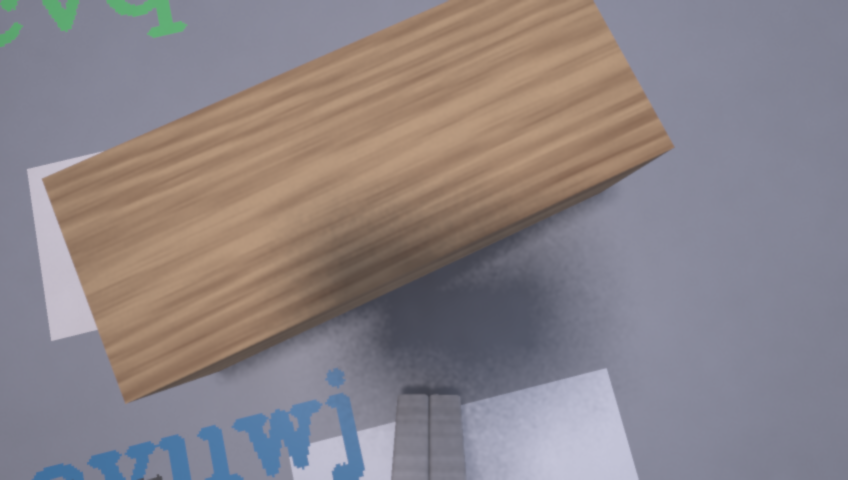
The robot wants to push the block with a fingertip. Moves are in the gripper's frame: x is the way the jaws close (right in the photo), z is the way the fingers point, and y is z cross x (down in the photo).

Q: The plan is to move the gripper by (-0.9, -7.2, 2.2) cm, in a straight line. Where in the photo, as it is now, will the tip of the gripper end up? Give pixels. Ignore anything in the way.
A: (397, 149)

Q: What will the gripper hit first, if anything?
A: The block
